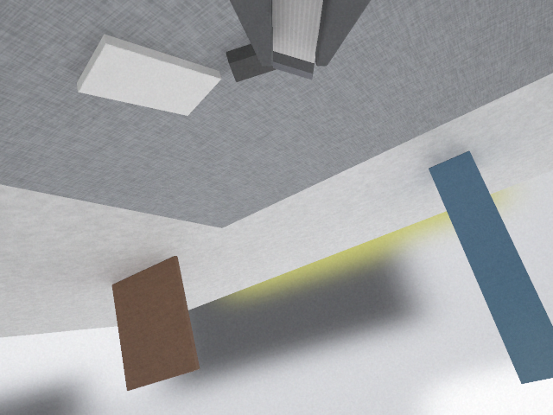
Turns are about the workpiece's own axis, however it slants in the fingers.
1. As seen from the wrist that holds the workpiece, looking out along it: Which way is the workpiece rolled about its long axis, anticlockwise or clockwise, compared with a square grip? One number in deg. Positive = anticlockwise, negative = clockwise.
-19

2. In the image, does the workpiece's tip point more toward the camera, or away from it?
away

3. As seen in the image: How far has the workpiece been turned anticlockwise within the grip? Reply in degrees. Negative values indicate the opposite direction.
-19
